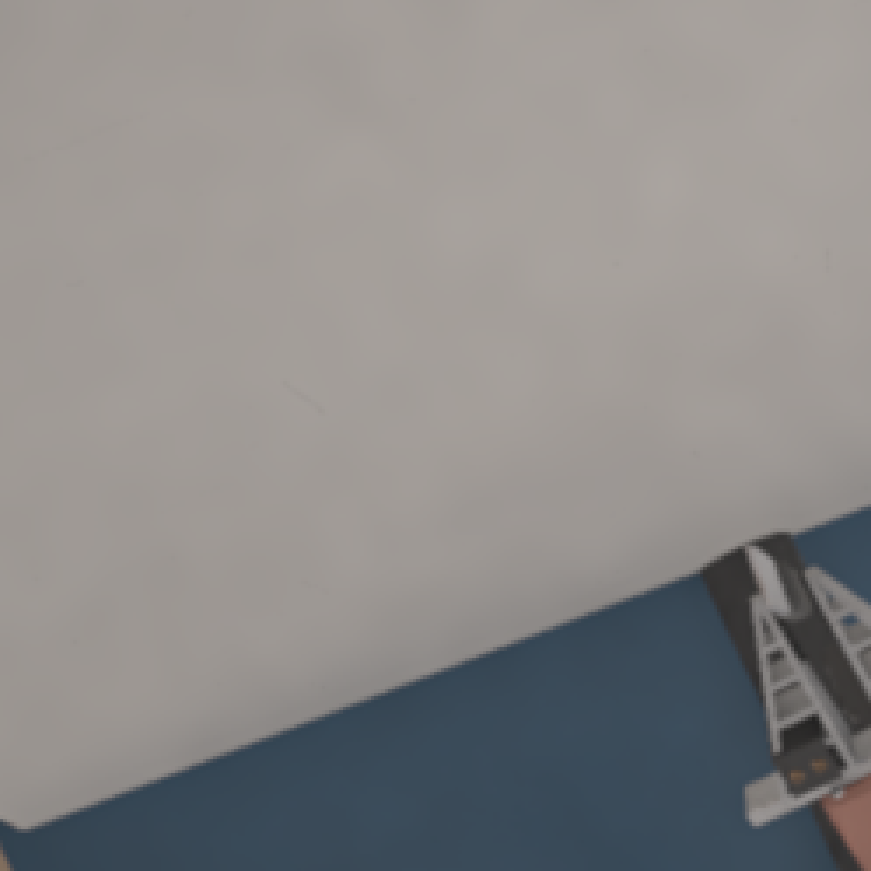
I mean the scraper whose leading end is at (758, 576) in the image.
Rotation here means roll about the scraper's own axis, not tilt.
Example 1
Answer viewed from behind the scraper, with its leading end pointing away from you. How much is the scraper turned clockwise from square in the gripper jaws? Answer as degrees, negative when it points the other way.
-6
